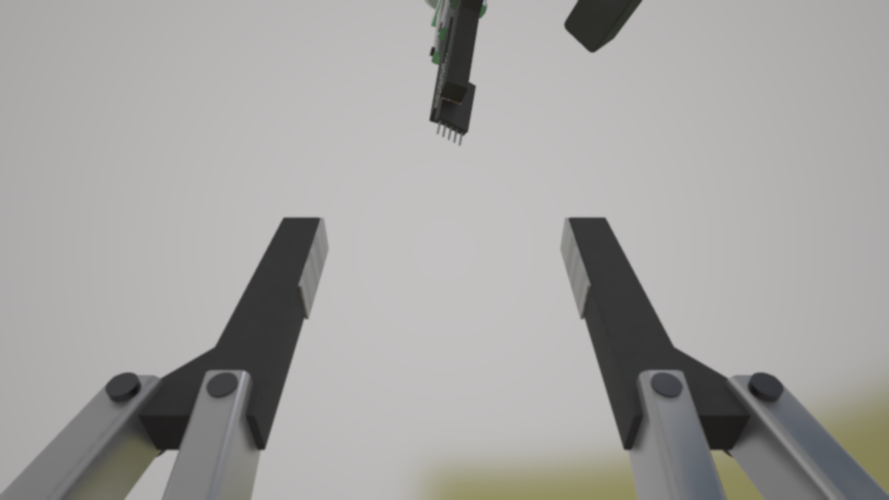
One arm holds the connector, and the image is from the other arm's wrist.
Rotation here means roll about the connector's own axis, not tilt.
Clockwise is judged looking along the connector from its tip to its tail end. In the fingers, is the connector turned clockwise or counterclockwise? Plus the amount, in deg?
13.8° clockwise
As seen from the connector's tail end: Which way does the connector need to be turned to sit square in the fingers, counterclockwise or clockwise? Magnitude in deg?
13.8° clockwise
